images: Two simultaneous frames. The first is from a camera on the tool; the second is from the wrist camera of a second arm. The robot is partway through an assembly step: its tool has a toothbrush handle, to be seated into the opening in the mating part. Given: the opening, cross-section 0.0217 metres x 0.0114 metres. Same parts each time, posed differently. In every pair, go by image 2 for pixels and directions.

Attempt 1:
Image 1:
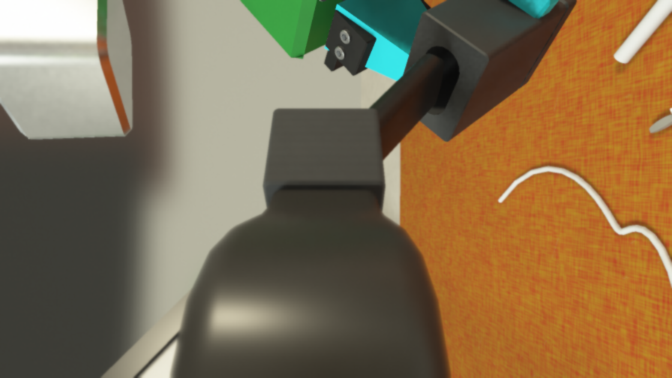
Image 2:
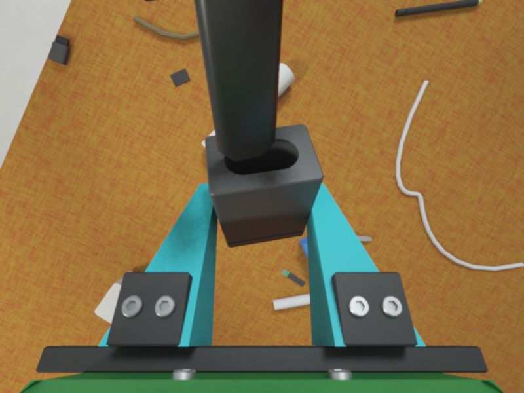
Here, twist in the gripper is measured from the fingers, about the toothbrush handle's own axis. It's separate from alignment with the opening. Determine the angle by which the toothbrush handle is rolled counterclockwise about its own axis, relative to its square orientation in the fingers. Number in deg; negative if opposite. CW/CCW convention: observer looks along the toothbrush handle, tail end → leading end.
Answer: 0.3
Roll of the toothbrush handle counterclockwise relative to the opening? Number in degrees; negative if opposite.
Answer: 9.7
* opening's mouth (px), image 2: [261, 156]
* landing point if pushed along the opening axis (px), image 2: [247, 157]

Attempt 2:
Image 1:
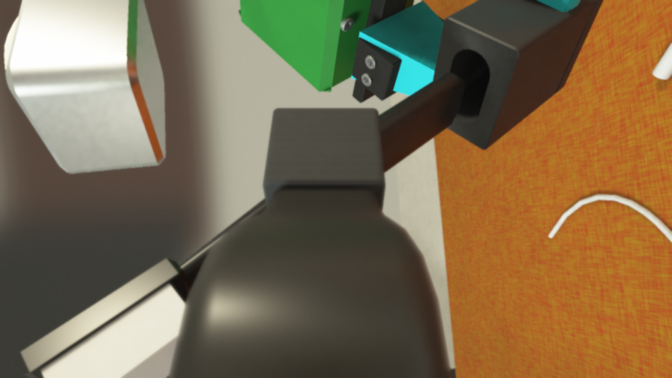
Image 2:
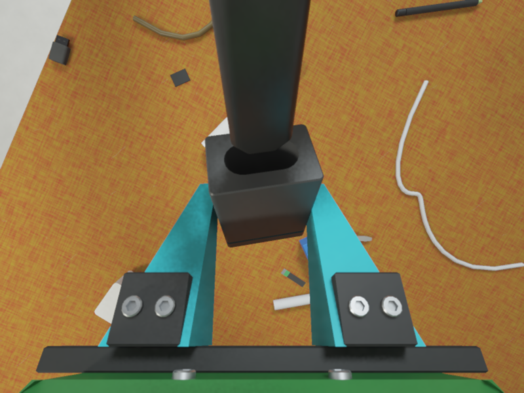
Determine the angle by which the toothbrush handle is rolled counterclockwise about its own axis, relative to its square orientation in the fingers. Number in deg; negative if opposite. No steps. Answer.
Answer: 0.0
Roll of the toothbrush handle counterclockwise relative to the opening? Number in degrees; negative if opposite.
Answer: 0.0
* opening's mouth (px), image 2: [261, 156]
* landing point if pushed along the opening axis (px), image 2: [261, 156]

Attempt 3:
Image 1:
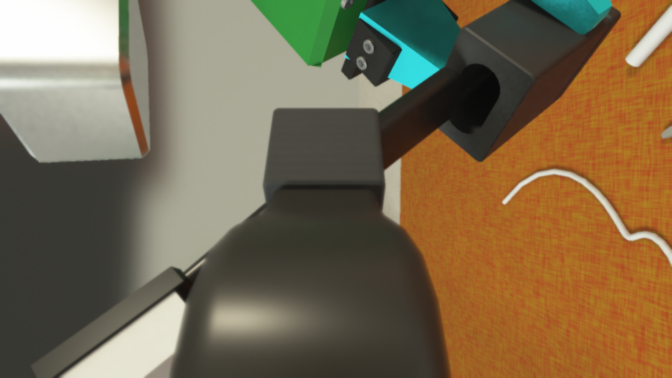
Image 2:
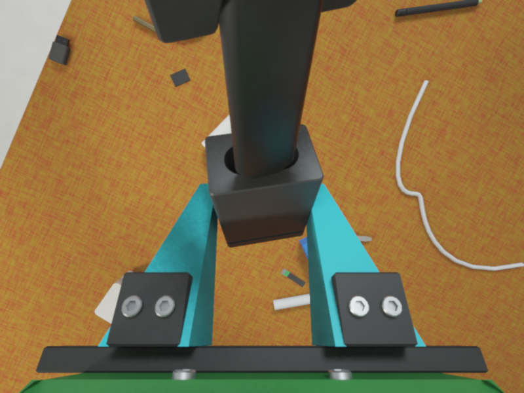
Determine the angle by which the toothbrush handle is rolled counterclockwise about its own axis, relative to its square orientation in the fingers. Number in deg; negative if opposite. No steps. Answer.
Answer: 0.0
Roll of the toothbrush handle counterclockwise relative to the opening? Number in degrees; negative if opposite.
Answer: 10.7
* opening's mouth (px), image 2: [261, 156]
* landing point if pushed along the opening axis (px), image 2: [264, 171]

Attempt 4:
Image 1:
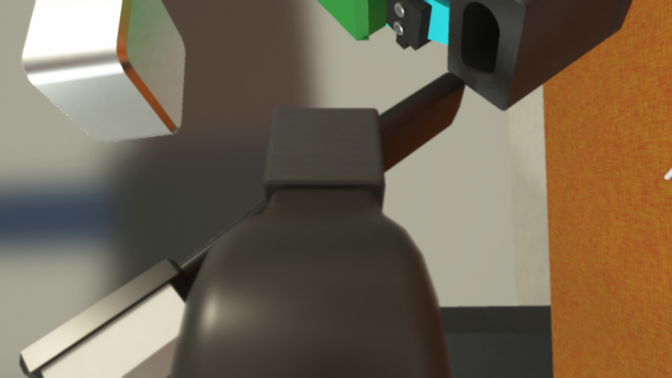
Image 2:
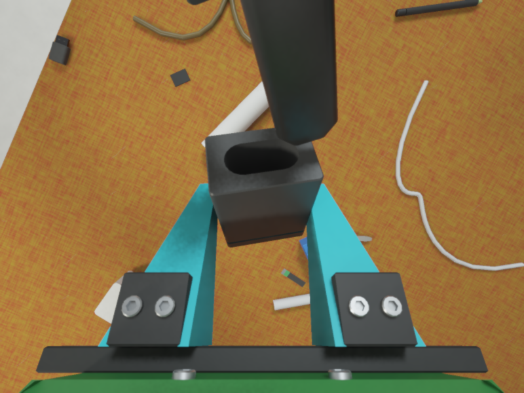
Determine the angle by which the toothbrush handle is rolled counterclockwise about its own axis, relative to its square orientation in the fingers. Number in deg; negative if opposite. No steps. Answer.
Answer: 0.0
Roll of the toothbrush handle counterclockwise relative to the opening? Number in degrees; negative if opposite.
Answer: 0.0
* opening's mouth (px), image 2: [261, 156]
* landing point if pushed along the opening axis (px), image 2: [305, 151]

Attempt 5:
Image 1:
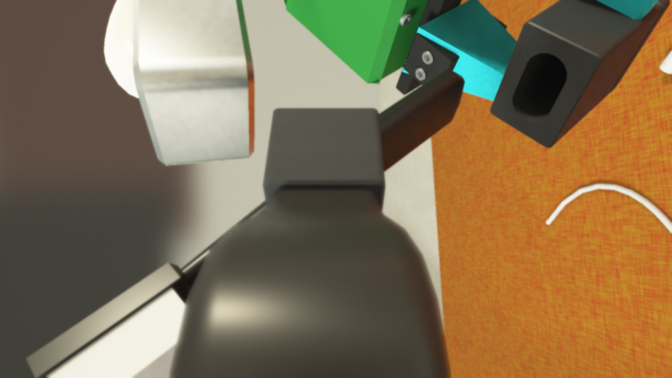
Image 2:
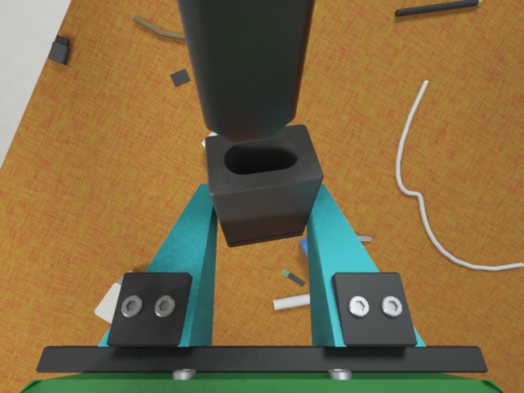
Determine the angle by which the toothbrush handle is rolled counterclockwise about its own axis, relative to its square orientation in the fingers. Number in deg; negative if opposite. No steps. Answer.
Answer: 0.0
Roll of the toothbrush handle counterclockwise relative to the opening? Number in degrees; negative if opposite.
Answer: 3.2
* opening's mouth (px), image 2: [261, 156]
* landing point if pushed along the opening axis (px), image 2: [254, 193]
